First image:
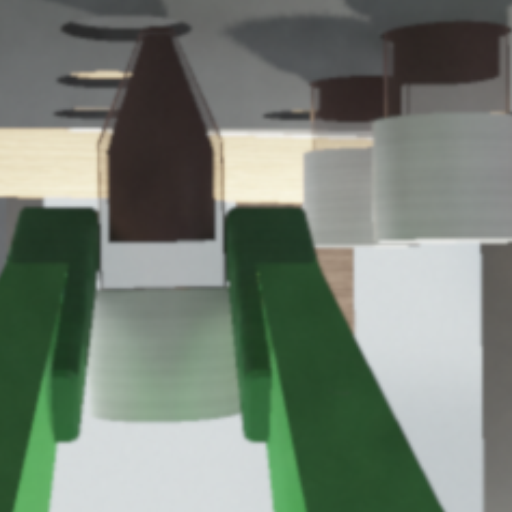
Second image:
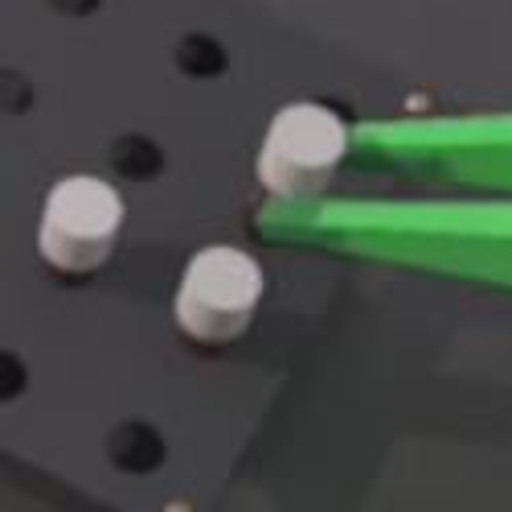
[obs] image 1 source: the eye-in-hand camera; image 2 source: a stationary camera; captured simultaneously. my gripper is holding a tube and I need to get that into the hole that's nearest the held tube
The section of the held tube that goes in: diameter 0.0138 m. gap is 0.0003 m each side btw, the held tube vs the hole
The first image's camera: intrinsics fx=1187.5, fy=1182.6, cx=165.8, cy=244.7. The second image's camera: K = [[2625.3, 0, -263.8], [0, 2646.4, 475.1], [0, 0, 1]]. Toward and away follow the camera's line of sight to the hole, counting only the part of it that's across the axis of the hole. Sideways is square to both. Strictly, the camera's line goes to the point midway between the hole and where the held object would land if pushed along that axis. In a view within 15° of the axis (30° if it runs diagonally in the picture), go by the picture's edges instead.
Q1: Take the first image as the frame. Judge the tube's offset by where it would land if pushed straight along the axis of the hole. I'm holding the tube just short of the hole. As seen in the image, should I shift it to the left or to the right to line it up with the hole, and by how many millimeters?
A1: To the left, 3.4 mm
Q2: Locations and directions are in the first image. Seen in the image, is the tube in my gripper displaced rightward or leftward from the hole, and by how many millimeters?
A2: Rightward, 3.4 mm
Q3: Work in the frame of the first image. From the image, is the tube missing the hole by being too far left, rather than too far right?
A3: No
